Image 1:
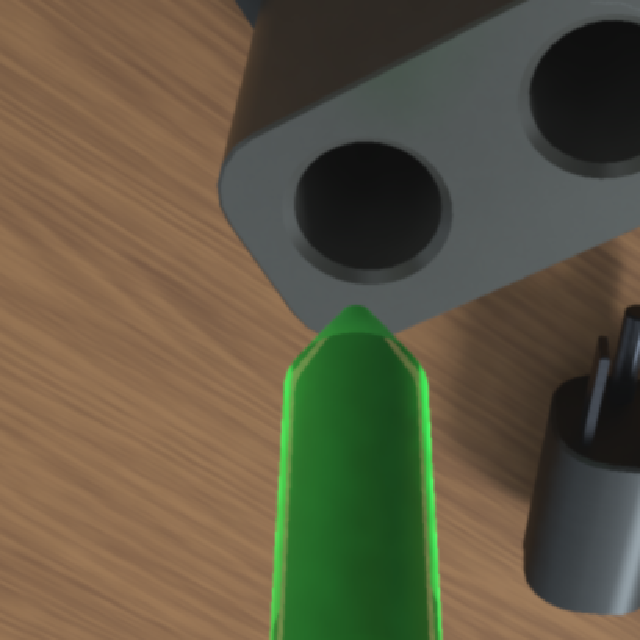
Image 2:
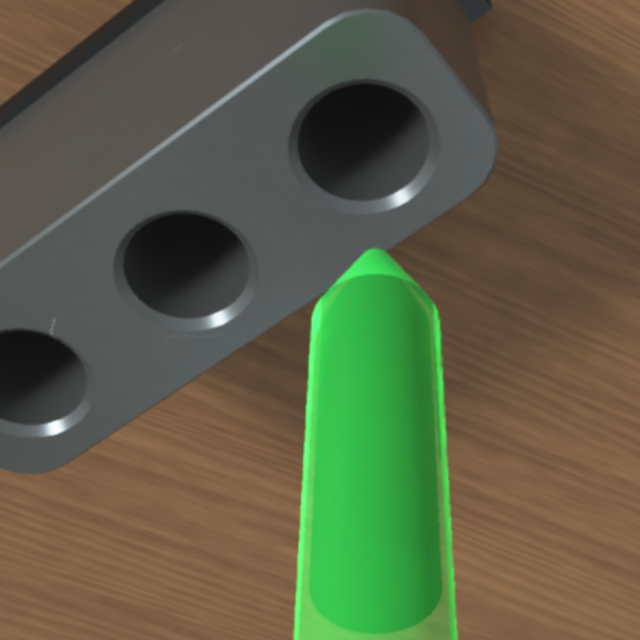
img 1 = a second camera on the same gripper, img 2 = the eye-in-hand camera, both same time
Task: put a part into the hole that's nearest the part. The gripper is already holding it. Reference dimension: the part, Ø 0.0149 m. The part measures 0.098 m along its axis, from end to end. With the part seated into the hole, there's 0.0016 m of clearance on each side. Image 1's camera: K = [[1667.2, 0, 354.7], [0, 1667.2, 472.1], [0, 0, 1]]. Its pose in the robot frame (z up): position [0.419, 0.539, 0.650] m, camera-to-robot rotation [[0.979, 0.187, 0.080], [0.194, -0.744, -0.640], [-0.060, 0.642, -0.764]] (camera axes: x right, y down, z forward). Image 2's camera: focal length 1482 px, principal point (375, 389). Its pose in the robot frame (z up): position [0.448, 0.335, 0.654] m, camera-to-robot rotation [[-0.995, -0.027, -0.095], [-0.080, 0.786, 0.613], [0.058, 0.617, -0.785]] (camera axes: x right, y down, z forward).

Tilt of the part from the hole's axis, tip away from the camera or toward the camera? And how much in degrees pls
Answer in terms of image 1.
1.0° away
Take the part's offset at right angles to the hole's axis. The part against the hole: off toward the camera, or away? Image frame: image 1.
toward the camera
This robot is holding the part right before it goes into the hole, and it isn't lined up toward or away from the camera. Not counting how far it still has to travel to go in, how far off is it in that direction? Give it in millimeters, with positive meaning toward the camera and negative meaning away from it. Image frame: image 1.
+1.8 mm
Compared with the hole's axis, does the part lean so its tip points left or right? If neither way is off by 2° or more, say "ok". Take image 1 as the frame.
left
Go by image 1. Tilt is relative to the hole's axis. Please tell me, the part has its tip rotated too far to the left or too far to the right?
Too far to the left.
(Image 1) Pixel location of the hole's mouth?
(367, 213)
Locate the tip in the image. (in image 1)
(355, 318)
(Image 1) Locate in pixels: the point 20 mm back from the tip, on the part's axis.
(355, 431)
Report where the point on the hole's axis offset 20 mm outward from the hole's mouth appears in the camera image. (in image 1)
(357, 306)
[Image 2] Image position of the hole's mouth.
(364, 148)
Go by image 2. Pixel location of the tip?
(375, 261)
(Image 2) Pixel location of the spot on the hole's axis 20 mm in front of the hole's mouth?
(372, 226)
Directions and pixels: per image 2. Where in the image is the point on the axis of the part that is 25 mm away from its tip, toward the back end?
(375, 389)
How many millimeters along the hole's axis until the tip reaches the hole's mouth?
25.1 mm
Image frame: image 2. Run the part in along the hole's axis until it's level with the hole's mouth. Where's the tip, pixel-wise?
(365, 160)
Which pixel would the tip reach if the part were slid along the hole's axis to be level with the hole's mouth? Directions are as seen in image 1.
(368, 200)
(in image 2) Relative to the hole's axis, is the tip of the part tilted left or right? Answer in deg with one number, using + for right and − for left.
3.4
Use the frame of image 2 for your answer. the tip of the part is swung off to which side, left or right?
right
